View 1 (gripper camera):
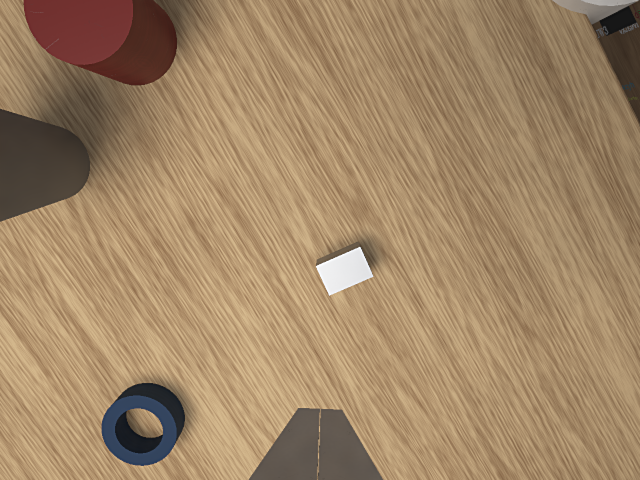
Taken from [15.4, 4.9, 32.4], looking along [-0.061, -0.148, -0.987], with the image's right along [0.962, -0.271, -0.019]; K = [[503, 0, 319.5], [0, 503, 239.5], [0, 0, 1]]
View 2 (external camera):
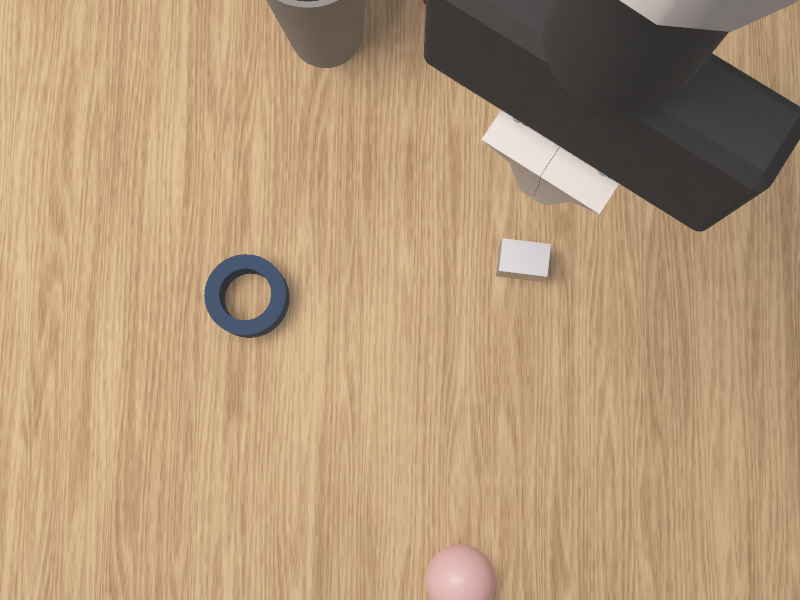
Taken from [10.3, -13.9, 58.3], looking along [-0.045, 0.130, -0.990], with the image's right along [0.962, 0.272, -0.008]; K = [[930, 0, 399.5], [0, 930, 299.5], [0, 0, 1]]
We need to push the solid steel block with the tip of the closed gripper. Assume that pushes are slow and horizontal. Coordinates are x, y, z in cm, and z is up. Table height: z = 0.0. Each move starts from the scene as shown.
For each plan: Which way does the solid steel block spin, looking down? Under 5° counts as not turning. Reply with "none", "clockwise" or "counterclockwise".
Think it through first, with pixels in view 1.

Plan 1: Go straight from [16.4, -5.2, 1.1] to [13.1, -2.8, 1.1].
Center of mass: [344, 267]
Path: [387, 307] to [327, 287]
Looking along the push, its line passes 1.5 cm left of the center of mass.
Pushing on the left turns it clockwise.
Answer: clockwise

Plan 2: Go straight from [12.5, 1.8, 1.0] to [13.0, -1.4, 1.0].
Center of mass: [344, 267]
Path: [298, 219] to [319, 266]
Looking along the push, its line passes 1.4 cm right of the center of mass.
Pushing on the right turns it counterclockwise.
Answer: counterclockwise

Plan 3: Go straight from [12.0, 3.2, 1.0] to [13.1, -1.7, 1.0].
Center of mass: [344, 267]
Path: [285, 200] to [322, 269]
Looking along the push, its line passes 1.3 cm right of the center of mass.
Pushing on the right turns it counterclockwise.
Answer: counterclockwise

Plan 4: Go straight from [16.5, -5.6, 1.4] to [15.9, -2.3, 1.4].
Center of mass: [344, 267]
Path: [389, 315] to [368, 267]
Looking along the push, its line passes 1.4 cm right of the center of mass.
Pushing on the right turns it counterclockwise.
Answer: counterclockwise

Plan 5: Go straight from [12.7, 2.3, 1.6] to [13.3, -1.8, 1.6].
Center of mass: [344, 267]
Path: [299, 212] to [327, 273]
Looking along the push, its line passes 1.1 cm right of the center of mass.
Pushing on the right turns it counterclockwise.
Answer: counterclockwise

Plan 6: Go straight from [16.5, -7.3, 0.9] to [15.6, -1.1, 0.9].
Center of mass: [344, 267]
Path: [396, 336] to [358, 250]
Looking along the push, its line passes 1.3 cm right of the center of mass.
Pushing on the right turns it counterclockwise.
Answer: counterclockwise
